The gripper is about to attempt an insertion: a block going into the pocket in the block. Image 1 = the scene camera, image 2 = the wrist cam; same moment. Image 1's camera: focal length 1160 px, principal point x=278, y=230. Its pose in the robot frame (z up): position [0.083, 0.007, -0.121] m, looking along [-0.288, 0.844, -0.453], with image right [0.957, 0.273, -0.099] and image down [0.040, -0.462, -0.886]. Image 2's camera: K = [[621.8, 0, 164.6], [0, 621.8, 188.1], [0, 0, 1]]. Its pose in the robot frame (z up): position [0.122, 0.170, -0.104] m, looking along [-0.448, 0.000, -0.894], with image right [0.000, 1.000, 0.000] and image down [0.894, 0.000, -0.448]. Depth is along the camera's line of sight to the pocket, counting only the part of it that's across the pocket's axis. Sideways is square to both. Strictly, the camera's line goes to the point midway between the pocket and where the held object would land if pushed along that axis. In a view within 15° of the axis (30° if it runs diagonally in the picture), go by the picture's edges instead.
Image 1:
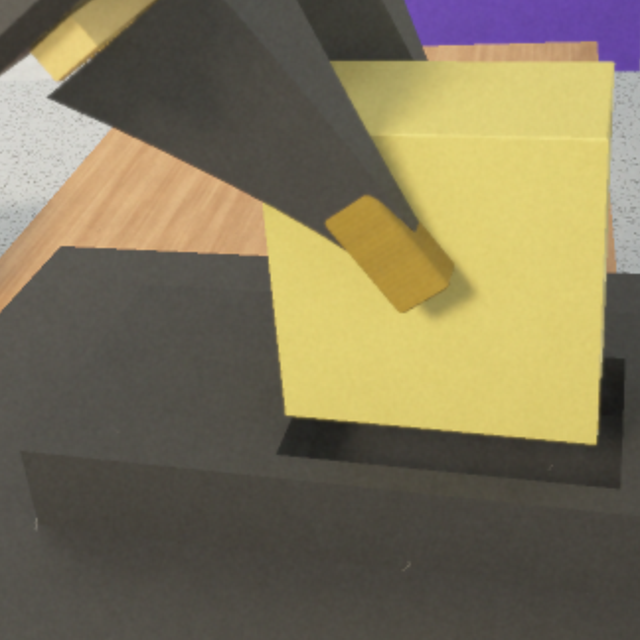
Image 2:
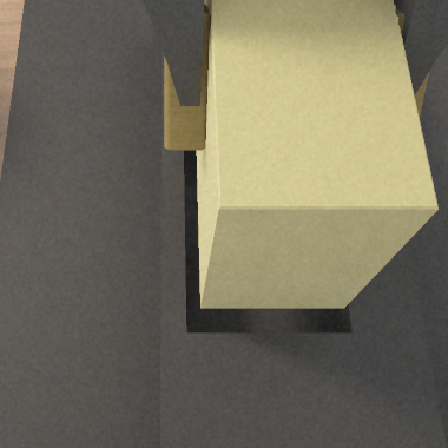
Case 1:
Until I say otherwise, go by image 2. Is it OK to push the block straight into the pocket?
Yes. It's lined up and straight, so push it straight in.
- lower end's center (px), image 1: x=449, y=376
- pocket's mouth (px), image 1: x=456, y=405
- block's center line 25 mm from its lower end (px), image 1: x=446, y=266
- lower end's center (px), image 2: x=264, y=202
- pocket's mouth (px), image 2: x=260, y=217
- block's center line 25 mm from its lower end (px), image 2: x=279, y=156
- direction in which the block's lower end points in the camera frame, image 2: [0.00, 0.44, 0.90]
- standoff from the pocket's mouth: 0.68 cm
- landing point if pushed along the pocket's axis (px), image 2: x=260, y=213
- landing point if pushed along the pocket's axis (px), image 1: x=450, y=404
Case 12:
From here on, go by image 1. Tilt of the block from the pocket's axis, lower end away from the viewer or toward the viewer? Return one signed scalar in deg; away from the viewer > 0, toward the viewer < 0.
0
